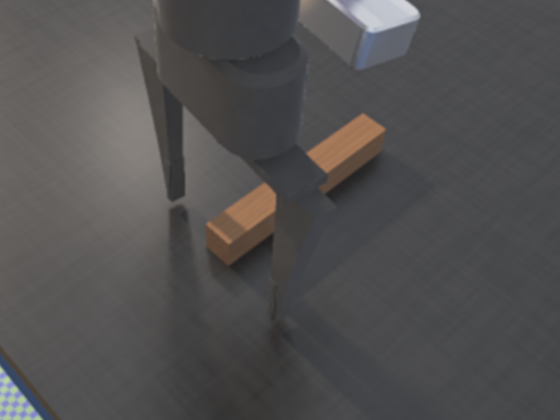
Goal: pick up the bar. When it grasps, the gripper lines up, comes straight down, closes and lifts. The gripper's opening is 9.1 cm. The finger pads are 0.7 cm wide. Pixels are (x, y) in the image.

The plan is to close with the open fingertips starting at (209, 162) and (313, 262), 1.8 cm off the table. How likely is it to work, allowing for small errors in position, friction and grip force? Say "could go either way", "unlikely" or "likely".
could go either way
